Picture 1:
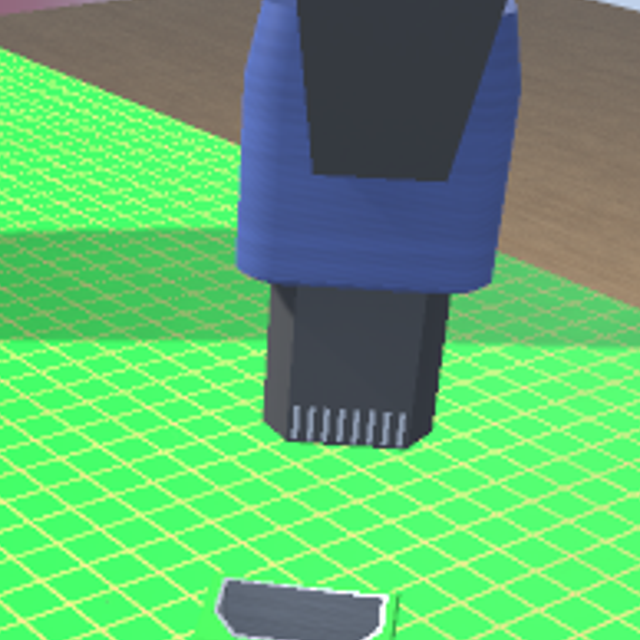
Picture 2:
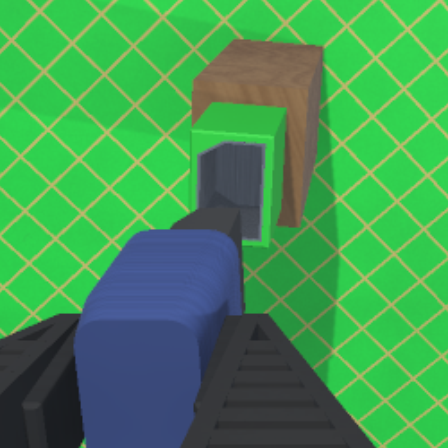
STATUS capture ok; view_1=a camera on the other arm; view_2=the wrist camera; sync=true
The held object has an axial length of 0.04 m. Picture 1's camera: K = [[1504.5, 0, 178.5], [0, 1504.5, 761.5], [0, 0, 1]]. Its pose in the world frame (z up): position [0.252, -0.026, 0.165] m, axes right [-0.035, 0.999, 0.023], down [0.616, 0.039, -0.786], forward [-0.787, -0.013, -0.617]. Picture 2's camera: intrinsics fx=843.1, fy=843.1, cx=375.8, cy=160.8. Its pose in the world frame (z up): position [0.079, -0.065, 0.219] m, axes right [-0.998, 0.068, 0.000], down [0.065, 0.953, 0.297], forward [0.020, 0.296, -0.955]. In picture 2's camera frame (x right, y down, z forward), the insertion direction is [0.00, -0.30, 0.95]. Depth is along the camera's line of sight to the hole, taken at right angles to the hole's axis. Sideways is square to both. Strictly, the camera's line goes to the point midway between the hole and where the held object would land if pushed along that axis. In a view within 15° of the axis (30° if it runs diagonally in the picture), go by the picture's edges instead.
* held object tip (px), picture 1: (346, 424)
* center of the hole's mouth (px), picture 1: (298, 615)
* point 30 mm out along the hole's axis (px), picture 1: (320, 359)
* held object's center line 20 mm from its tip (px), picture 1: (366, 227)
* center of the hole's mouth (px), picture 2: (230, 190)
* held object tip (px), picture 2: (209, 259)
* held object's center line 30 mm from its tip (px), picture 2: (163, 358)
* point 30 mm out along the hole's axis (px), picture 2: (196, 257)
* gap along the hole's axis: 23 mm
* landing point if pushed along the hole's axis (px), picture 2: (233, 207)
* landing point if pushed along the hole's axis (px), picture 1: (328, 615)
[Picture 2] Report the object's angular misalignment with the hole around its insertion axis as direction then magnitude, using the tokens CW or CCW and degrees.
CCW 5
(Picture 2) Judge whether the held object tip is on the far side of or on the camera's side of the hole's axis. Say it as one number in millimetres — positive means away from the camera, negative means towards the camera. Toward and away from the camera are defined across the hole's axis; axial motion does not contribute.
3
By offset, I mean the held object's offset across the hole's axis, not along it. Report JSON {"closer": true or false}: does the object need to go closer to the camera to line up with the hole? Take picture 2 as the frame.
{"closer": true}
